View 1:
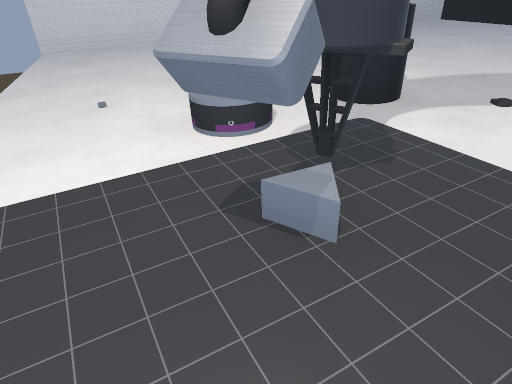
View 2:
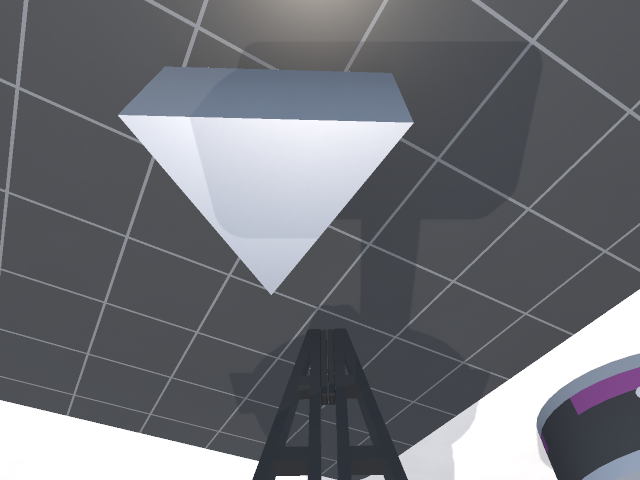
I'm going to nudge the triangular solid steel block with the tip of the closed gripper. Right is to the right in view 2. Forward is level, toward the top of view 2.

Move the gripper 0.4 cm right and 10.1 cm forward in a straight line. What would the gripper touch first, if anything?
The triangular solid steel block
